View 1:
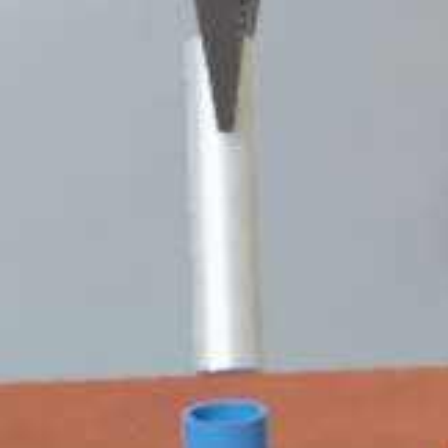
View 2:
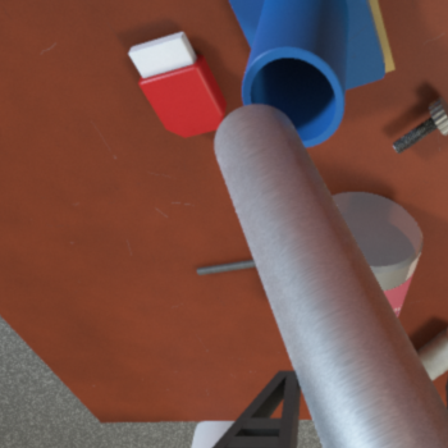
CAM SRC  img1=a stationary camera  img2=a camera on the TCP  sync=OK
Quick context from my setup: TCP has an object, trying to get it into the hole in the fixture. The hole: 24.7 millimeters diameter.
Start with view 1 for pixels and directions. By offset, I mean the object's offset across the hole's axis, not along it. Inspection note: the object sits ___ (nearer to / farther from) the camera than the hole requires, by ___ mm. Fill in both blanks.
Nearer to, 9.5 mm
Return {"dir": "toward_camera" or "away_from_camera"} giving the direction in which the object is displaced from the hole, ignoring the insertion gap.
{"dir": "toward_camera"}
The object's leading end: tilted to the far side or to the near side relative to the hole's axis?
near side
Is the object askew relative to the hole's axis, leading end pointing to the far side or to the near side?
near side
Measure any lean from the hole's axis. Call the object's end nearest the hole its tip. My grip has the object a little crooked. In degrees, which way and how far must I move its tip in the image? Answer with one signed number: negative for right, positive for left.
-2°
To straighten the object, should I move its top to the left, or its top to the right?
Top to the left
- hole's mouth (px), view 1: (224, 411)
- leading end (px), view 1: (229, 371)
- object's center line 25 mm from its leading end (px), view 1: (227, 297)
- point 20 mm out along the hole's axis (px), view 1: (221, 355)
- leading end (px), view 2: (257, 145)
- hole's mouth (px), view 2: (293, 102)
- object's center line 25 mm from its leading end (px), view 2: (281, 199)
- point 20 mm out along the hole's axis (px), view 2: (287, 141)
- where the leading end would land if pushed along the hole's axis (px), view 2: (263, 113)
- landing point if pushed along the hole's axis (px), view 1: (232, 419)
